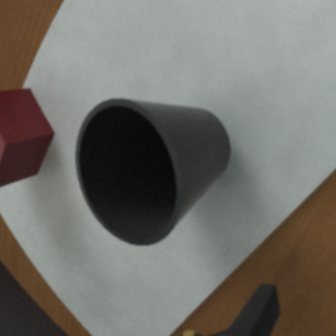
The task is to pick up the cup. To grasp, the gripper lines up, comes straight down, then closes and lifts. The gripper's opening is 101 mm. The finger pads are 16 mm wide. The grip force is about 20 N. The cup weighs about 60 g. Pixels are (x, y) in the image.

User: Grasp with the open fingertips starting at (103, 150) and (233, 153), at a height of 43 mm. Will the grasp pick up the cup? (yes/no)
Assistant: yes
